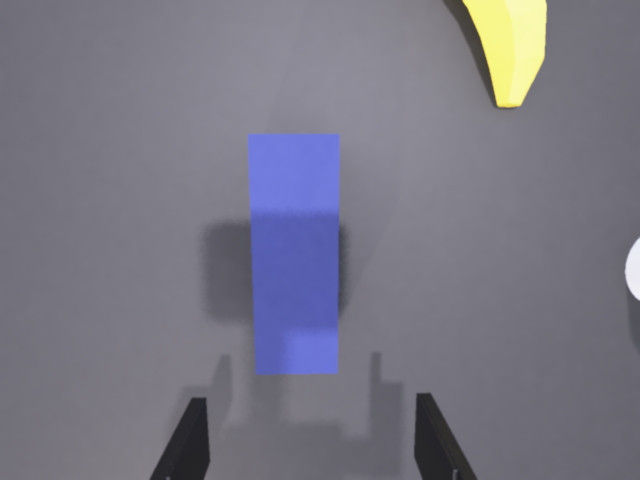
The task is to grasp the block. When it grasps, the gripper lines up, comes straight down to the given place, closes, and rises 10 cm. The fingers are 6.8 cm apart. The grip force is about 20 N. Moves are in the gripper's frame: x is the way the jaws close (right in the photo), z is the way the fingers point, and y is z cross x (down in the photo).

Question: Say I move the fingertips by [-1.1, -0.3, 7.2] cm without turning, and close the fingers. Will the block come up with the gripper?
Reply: Yes

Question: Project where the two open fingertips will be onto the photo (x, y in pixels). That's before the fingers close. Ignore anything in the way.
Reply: [223, 331] and [357, 328]

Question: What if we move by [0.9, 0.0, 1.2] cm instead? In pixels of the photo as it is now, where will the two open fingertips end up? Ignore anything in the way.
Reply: [240, 407] and [429, 403]
